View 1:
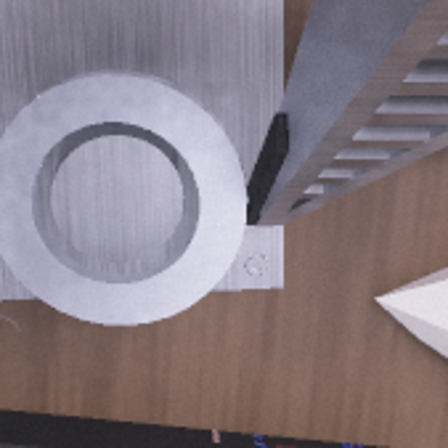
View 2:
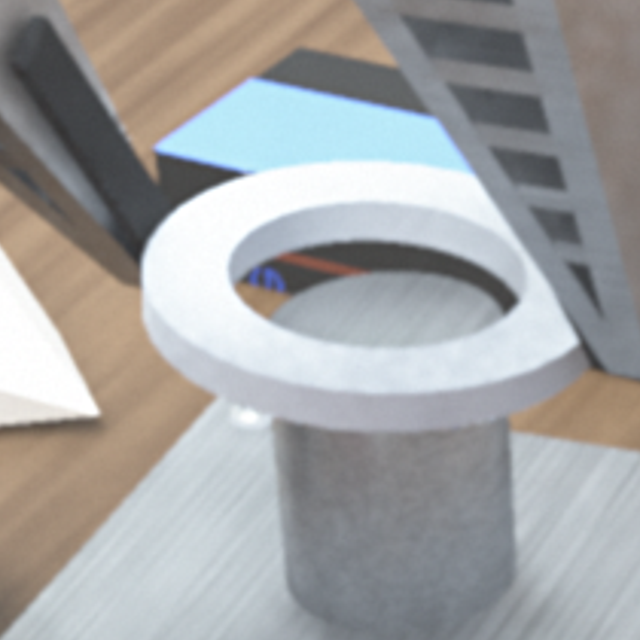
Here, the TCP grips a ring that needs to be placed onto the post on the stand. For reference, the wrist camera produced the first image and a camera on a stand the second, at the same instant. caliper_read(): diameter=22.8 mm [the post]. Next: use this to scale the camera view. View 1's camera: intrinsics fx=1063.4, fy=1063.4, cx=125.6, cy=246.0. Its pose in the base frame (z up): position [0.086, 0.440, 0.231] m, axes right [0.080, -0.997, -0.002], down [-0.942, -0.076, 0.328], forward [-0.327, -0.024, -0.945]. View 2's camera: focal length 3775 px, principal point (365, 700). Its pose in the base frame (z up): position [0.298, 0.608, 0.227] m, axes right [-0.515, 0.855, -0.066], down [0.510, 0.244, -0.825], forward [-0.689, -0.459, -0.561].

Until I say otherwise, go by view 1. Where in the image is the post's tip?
(117, 200)

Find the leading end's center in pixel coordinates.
(117, 197)

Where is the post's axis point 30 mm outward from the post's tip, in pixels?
(115, 259)

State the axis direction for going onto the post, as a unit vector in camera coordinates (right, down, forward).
[0.00, -0.33, 0.94]

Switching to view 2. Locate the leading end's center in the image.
(375, 312)

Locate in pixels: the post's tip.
(383, 329)

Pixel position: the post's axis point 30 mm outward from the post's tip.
(362, 34)

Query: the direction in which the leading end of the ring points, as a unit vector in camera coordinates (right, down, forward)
[-0.04, 0.81, 0.58]

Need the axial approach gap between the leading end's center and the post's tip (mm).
2.4

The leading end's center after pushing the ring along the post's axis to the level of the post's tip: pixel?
(377, 334)

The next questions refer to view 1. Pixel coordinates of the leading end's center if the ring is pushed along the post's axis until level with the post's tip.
(117, 193)

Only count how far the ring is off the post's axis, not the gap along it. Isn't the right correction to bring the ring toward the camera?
No

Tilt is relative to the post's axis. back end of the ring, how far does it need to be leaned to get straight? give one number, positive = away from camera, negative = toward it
-2°

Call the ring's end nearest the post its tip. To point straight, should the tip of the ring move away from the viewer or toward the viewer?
away

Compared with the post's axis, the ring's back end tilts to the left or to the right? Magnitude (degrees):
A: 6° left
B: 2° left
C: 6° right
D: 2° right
A

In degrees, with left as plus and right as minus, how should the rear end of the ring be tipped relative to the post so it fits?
-6°

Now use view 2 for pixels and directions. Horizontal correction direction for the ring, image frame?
right

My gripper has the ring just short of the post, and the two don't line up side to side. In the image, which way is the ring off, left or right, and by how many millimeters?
Left, 0.7 mm
